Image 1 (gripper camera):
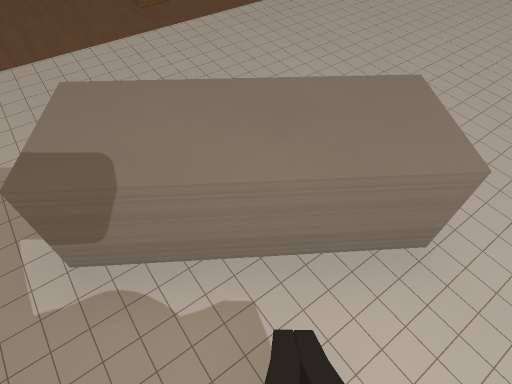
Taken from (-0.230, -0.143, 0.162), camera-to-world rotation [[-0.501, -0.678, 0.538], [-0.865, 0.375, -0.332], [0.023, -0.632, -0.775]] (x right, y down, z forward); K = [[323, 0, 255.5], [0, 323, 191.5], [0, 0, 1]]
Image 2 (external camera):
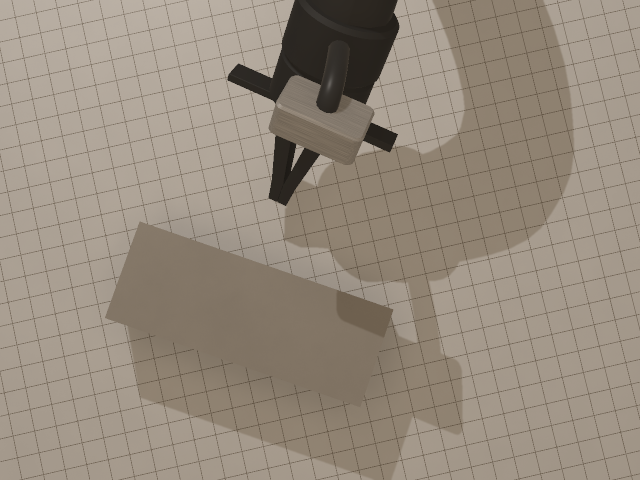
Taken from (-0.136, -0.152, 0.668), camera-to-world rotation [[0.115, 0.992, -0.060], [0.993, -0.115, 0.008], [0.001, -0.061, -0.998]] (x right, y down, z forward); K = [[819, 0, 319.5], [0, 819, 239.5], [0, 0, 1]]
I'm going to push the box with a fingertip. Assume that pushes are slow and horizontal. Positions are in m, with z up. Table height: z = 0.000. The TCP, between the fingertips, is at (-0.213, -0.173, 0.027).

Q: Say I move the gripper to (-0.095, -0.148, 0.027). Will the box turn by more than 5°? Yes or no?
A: Yes
